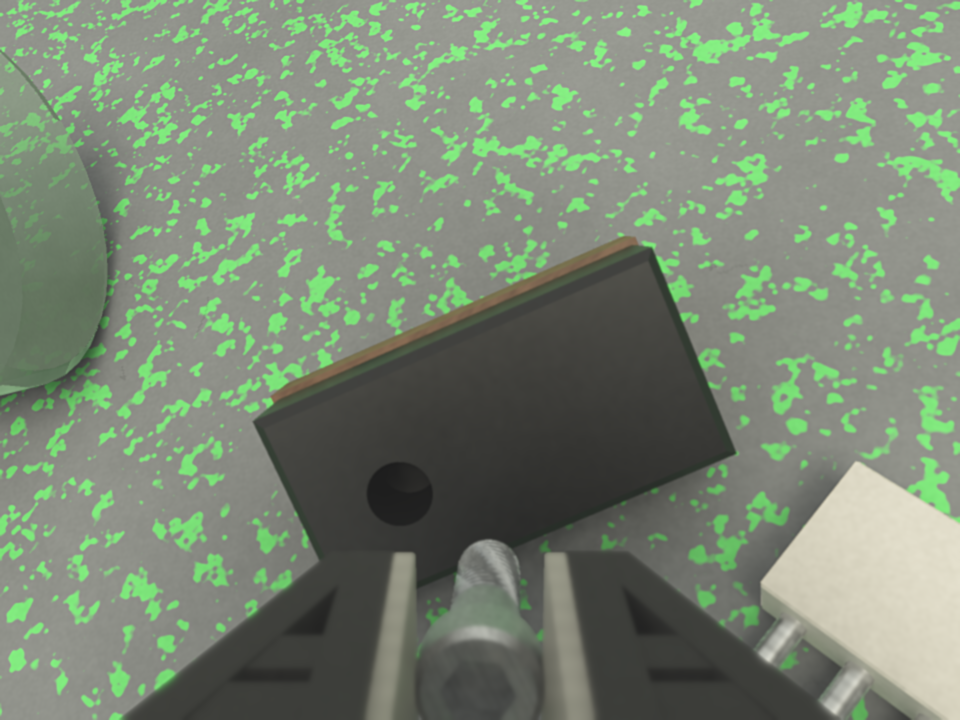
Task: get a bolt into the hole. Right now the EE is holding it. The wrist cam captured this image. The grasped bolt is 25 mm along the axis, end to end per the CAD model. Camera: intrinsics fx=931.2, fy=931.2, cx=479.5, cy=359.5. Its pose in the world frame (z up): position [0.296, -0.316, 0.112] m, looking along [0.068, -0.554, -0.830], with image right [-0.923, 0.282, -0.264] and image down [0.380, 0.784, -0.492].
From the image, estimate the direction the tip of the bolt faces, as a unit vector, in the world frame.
[-0.02, -0.64, -0.77]

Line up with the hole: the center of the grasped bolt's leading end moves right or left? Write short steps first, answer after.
Tip at (489, 568), hole at (399, 494)
Gap along the axis ≈ 17.3 mm
Pushed straight in, it lands at (487, 514)
Its miss has a component of 89.7 px right
Scale that way ≈ 8.78 px/mm
Offset = 89.7 / 8.78 = 10.2 mm
Answer: Left

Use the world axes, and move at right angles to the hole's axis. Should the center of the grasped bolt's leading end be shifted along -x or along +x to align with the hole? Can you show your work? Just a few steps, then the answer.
Move right ≈ -10.2 mm, along [-0.86, 0.37, -0.34]
Move farther from the camera ≈ -1.0 mm, along [0.50, 0.66, -0.56]
x: -10.2 × -0.86 + -1.0 × 0.5 = 8.3 mm
Answer: +x

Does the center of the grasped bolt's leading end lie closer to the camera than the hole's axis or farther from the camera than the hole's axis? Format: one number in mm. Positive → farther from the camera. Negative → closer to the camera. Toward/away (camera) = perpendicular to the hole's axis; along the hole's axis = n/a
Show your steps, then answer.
Tip at (489, 568), hole at (399, 494)
Gap along the axis ≈ 17.3 mm
Pushed straight in, it lands at (487, 514)
Its miss has a component of 8.5 px farther from the camera
Scale that way ≈ 8.51 px/mm
Offset = 8.5 / 8.51 = 1.0 mm
Answer: 1.0

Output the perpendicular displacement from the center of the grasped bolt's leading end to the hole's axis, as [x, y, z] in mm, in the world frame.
[8.3, -4.5, 4.0]

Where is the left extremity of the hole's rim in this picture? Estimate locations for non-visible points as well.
(366, 489)

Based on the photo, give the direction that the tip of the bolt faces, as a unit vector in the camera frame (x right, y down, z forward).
[0.04, -0.13, 0.99]

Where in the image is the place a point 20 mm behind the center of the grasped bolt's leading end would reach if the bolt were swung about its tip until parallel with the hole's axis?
(491, 665)

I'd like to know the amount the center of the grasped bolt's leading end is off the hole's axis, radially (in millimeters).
10.3 mm
